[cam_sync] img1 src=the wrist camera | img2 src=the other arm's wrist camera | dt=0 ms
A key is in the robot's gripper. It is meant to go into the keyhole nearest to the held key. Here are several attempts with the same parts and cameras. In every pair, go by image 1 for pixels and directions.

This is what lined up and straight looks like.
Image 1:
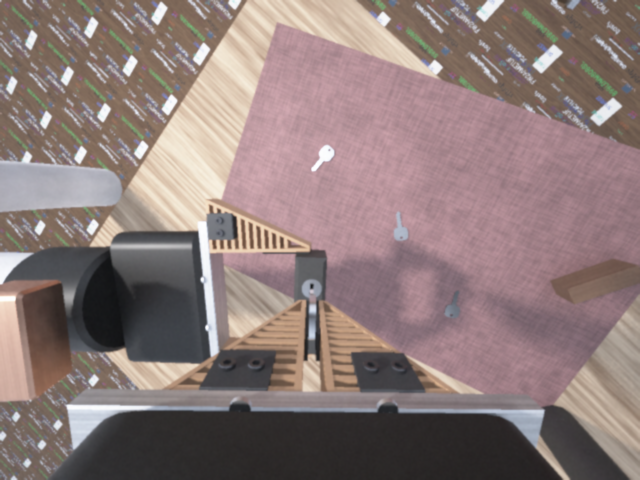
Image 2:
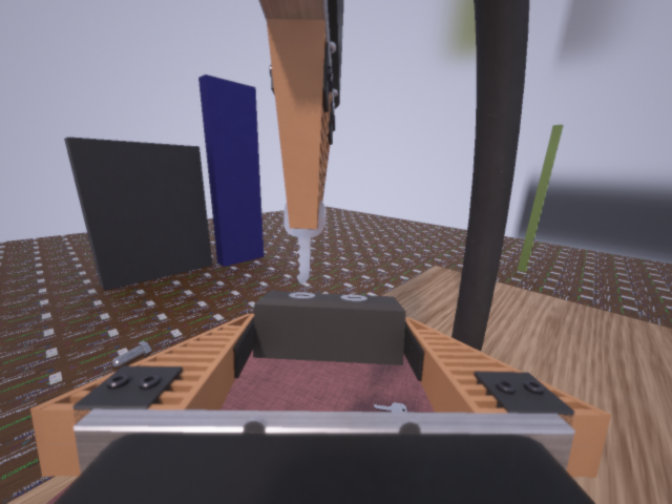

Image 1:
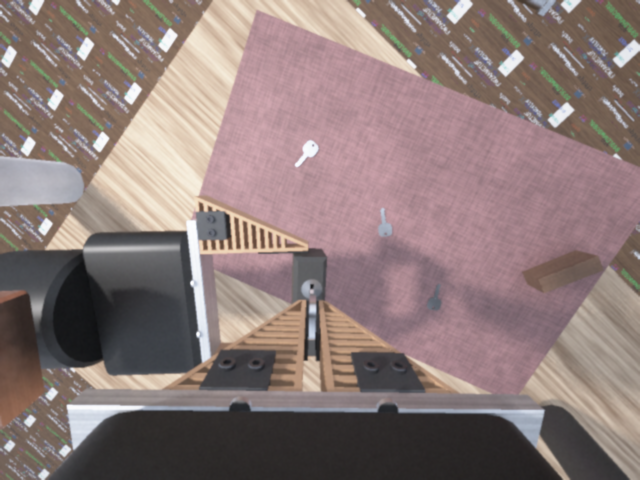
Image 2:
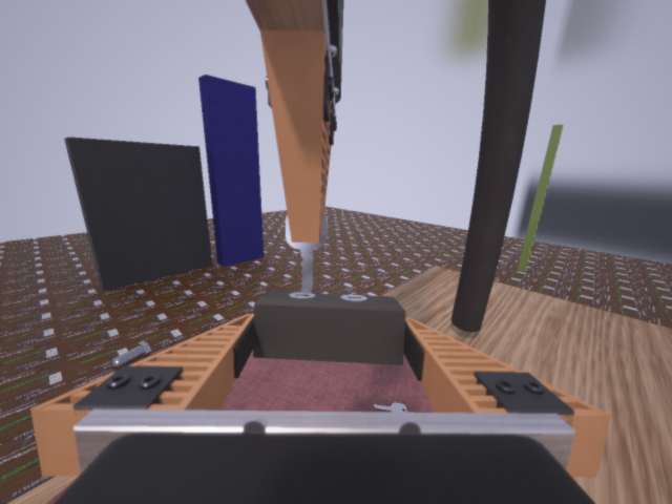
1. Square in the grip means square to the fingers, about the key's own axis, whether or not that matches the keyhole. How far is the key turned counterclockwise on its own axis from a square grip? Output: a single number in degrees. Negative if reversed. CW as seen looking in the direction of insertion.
0
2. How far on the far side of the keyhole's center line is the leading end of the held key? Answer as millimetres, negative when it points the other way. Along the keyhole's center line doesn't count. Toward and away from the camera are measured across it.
2
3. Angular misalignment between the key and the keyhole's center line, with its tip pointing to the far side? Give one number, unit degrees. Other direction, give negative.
2
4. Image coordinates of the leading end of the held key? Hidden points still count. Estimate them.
(311, 292)
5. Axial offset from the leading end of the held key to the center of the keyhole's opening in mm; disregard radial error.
0 mm

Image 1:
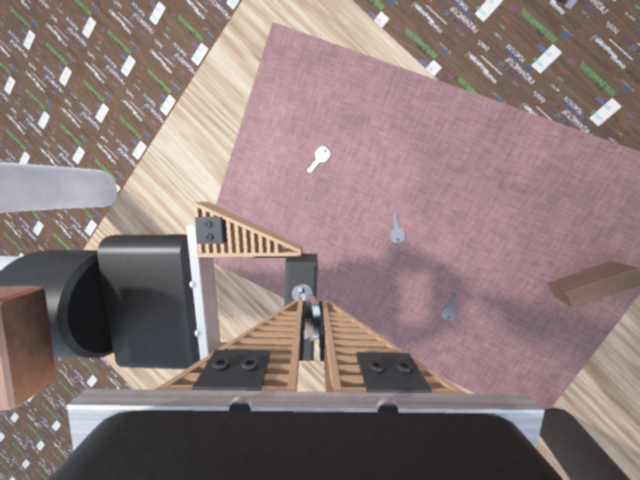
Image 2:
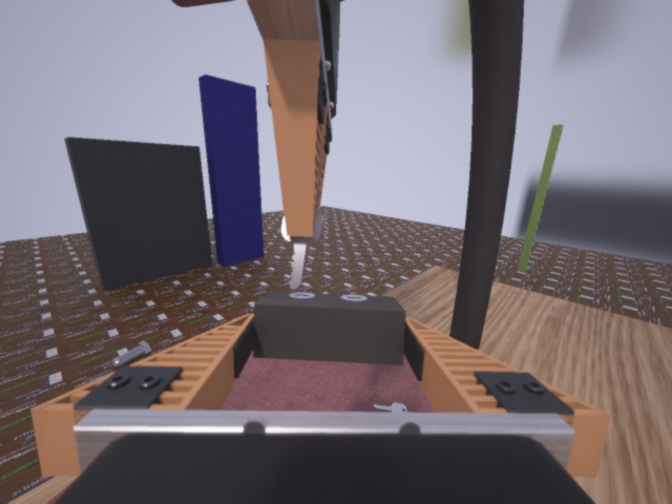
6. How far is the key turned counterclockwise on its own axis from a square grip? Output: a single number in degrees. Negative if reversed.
-1
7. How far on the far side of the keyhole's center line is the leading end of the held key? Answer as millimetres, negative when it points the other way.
-4
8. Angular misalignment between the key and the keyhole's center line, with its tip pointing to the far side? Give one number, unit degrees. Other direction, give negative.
-3
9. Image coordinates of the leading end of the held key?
(298, 289)
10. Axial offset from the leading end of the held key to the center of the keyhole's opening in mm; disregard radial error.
3 mm
